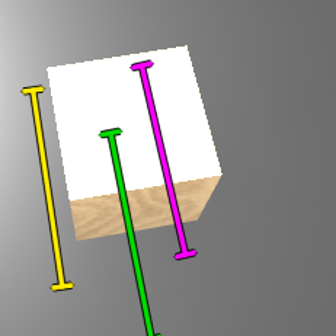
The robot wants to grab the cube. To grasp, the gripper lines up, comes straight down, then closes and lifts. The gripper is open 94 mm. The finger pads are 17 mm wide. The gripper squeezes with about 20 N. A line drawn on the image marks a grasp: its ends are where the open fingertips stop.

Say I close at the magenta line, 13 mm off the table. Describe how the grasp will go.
It's held firmly, and lifts cleanly.
